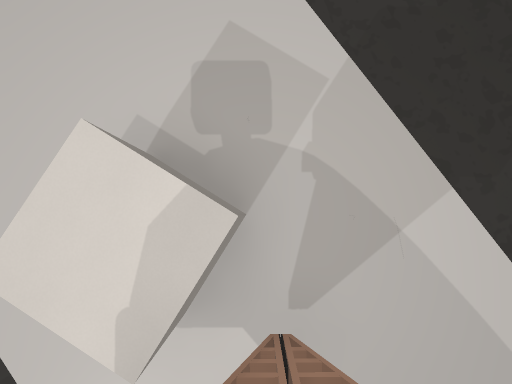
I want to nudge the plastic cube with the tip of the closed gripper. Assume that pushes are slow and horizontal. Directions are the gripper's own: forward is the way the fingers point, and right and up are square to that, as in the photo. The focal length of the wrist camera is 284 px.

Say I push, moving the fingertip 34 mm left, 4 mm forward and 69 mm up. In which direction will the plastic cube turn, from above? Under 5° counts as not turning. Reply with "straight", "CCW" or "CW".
CCW

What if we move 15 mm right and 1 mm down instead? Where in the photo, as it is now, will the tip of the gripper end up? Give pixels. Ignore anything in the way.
(311, 345)
